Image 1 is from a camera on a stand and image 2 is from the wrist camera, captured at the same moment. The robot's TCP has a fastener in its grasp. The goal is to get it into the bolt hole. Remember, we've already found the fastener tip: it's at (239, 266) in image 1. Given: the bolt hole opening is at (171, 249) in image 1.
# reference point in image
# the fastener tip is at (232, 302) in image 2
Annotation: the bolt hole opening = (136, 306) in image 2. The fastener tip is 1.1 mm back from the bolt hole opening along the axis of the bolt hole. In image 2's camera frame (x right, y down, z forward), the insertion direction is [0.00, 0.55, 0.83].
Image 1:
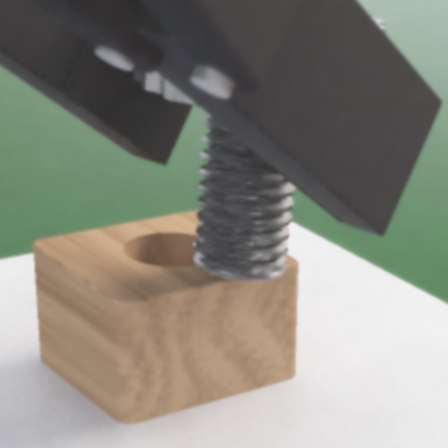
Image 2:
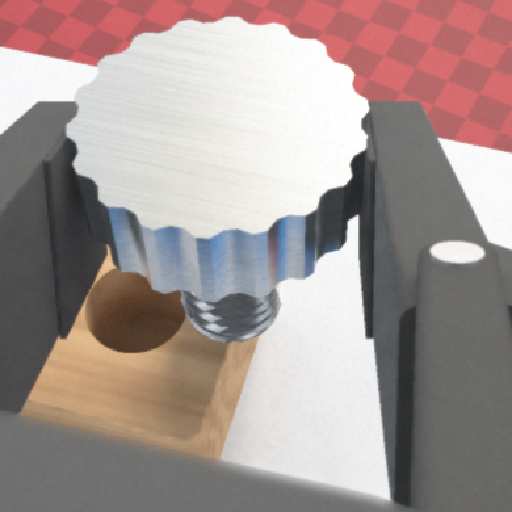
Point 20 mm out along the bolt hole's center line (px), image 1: (169, 135)
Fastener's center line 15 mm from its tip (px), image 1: (247, 179)
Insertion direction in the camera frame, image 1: [-0.08, 0.87, 0.48]
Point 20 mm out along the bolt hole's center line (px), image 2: (116, 242)
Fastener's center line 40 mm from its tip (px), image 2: (220, 131)
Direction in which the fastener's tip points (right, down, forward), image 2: [-0.02, 0.63, 0.77]
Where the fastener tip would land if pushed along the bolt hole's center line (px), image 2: (233, 305)
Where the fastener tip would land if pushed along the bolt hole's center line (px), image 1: (239, 273)
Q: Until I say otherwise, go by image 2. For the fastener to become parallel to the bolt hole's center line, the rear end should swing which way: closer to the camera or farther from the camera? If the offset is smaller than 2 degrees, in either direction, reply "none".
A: Closer
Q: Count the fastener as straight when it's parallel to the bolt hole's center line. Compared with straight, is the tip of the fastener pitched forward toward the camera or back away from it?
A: The tip is pitched forward toward the camera.
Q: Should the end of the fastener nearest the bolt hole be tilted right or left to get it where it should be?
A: right
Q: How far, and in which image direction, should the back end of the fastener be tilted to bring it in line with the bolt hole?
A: 2.9° to the left
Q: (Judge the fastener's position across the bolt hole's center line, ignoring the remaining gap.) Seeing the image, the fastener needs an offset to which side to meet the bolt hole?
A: The left
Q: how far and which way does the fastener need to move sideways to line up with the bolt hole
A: 15 mm left
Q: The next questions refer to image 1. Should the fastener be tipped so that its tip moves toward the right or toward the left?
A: Its tip should move toward the right.
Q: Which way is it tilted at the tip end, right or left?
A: left
